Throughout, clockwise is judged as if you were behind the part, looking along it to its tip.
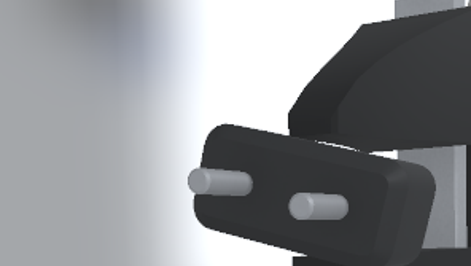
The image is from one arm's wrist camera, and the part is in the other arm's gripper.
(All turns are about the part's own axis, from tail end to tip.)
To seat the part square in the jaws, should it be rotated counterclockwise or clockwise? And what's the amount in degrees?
clockwise, 15°

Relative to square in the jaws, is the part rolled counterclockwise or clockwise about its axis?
counterclockwise
